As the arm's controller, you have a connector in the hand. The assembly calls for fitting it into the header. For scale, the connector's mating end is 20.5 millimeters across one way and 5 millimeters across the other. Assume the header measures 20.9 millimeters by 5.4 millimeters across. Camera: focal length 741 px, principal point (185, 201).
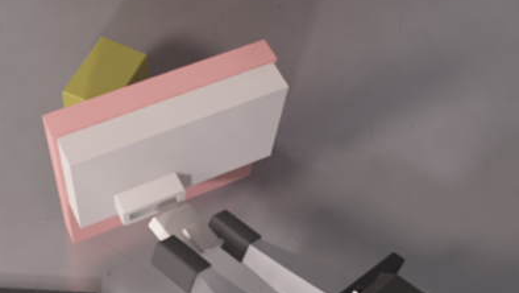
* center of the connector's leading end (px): (168, 213)
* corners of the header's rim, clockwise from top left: (129, 214), (179, 194), (179, 201), (129, 221)
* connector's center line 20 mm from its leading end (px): (201, 253)
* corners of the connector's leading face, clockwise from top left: (153, 217), (188, 202), (182, 209), (147, 225)
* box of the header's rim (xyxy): [129, 194, 179, 221]
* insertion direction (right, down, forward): [-0.42, -0.80, 0.42]
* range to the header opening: 28.4 cm
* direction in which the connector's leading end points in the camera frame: [-0.63, -0.74, 0.26]
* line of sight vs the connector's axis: 75 degrees
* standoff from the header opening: 0.0044 m
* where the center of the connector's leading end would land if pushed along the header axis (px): (163, 204)
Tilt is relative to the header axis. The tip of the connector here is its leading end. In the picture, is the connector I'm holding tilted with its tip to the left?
Yes
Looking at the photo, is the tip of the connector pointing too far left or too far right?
It's pointing too far left.
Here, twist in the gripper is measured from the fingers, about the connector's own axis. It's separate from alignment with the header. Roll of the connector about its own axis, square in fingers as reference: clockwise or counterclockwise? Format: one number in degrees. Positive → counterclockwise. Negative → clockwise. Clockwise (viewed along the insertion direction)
0
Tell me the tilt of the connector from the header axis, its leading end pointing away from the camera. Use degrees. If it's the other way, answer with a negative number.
-9
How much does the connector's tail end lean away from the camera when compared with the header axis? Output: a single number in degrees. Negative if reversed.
+9
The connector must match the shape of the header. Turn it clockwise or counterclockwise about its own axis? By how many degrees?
counterclockwise, 29 degrees
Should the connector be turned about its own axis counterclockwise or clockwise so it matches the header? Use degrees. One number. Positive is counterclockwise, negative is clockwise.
+29
